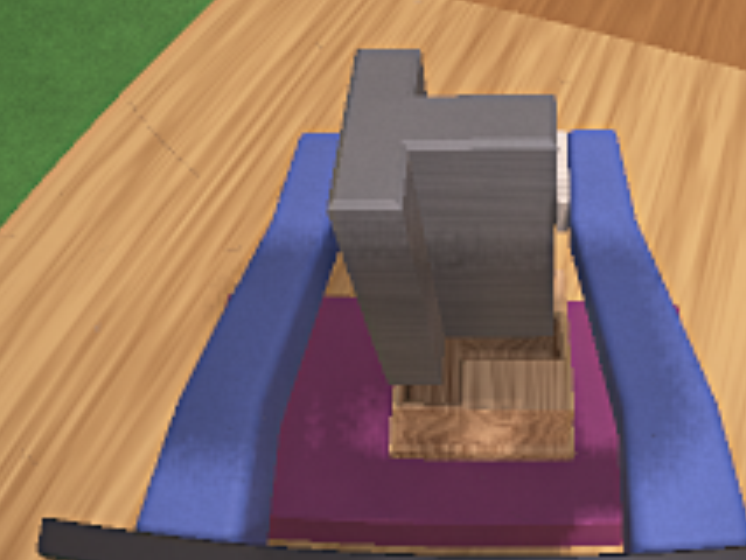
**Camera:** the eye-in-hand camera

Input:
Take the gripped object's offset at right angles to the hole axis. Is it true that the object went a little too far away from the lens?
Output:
No

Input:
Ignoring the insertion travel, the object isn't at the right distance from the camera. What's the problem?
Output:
It's too close to the camera.

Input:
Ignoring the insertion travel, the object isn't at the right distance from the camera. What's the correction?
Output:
Move it farther from the camera.

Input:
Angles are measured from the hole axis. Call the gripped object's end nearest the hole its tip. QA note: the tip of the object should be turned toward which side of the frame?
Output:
Left

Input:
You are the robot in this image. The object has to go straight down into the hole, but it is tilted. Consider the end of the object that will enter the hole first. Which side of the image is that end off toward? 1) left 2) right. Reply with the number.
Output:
2

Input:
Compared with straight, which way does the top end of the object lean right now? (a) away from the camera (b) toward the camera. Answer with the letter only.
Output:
b

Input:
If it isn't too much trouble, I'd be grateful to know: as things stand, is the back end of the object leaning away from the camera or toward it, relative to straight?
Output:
Toward

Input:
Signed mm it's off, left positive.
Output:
3 mm

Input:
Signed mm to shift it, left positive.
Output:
-3 mm

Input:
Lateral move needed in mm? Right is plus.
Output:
3 mm
